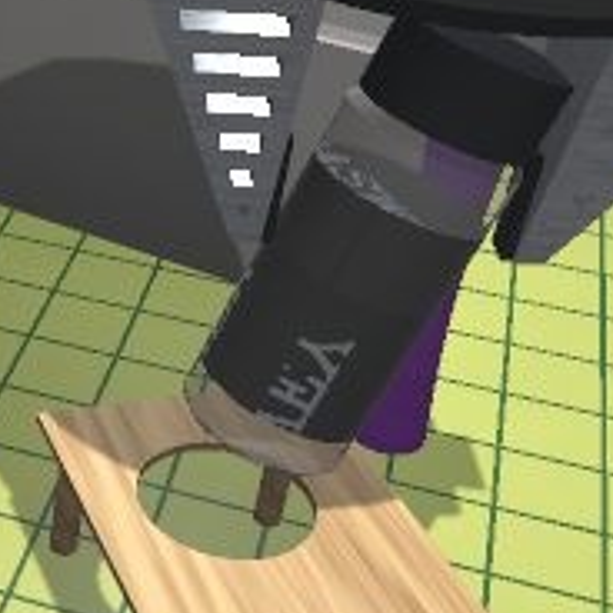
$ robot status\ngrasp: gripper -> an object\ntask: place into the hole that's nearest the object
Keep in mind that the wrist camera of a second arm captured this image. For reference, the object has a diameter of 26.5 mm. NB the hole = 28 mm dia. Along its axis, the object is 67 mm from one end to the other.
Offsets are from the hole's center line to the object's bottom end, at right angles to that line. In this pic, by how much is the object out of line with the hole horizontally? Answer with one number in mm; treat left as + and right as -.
-2 mm

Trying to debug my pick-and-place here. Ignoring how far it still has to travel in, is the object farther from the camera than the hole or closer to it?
Farther

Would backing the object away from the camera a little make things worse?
Yes

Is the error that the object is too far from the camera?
Yes

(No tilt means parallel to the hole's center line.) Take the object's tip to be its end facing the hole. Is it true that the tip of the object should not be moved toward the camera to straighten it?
Yes

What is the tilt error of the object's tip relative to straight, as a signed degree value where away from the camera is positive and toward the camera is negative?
-11°

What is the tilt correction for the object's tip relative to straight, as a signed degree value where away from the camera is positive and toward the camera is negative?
+11°

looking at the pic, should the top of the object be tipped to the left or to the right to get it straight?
left

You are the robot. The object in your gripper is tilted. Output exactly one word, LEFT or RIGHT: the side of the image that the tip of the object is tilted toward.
LEFT

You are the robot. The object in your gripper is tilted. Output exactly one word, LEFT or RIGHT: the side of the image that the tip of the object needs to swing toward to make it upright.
RIGHT
